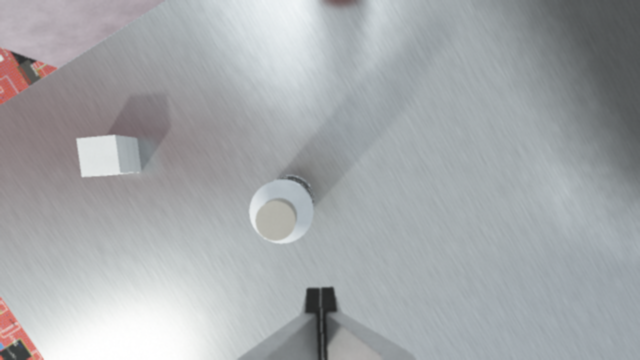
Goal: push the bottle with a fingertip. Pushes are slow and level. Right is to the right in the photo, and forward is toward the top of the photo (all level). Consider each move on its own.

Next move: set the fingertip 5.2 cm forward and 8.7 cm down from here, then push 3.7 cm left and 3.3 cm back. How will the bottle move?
It starts to tip over.

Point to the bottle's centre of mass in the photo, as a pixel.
(285, 205)

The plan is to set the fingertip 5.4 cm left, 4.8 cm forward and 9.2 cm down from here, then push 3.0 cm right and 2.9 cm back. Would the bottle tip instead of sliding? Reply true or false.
true

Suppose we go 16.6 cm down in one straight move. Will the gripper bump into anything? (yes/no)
yes

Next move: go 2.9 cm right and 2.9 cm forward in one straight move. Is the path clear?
Yes
